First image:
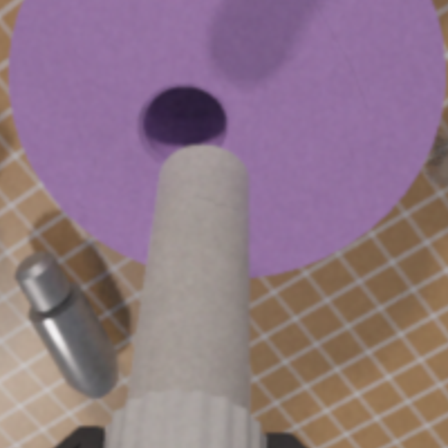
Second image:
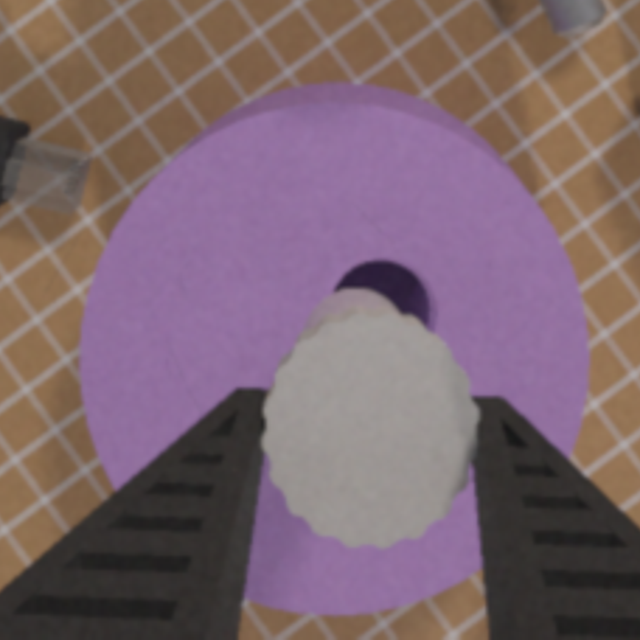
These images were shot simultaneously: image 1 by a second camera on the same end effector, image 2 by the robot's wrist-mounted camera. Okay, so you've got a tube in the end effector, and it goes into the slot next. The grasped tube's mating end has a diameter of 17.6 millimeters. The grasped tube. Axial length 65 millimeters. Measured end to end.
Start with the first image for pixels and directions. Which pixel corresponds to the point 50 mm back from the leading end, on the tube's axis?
(188, 403)
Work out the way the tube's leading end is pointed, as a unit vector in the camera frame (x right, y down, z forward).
[0.08, -0.54, 0.84]
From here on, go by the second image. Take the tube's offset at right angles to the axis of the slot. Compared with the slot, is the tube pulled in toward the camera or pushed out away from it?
Pulled in
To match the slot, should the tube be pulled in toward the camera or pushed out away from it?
Pushed out
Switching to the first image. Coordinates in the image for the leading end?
(204, 177)
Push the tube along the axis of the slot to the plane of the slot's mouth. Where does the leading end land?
(206, 135)
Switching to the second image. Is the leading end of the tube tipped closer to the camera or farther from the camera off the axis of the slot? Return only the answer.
Farther
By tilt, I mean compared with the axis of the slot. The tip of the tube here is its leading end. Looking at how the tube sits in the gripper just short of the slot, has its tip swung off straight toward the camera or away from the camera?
Its tip has swung 13° away from the camera.
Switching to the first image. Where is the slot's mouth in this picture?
(185, 127)
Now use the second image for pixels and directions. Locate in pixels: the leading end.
(354, 344)
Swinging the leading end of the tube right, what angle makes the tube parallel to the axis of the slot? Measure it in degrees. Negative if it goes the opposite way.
2
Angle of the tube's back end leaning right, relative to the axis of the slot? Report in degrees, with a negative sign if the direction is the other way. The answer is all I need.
2
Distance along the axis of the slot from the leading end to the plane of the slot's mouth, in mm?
21 mm
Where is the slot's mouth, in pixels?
(380, 312)
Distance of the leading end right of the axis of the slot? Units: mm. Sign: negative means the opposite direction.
-4
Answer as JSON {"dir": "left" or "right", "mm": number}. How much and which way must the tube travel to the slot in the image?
{"dir": "right", "mm": 4}
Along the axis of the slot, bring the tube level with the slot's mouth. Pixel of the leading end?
(355, 303)
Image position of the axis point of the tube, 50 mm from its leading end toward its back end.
(365, 401)
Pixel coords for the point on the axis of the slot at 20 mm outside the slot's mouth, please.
(382, 353)
